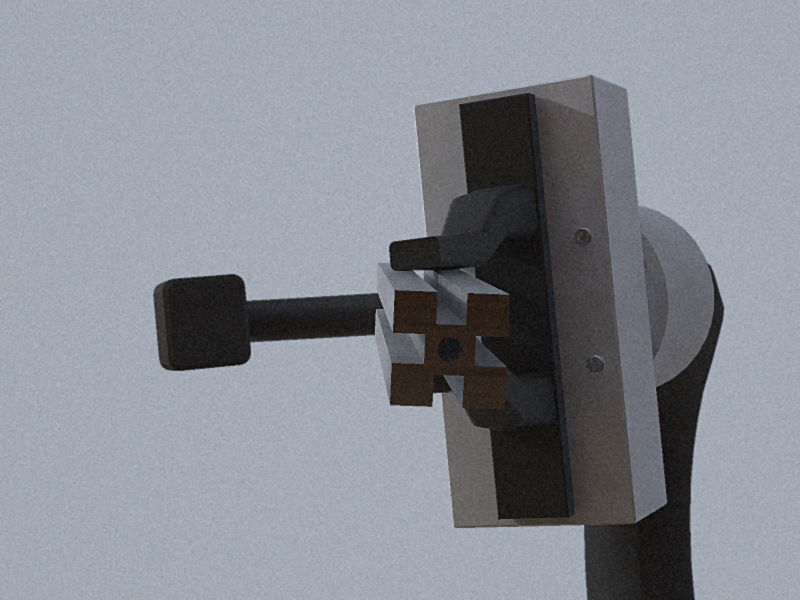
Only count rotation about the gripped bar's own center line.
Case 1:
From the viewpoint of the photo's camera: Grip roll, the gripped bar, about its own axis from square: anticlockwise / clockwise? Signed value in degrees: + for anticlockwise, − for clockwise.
-8
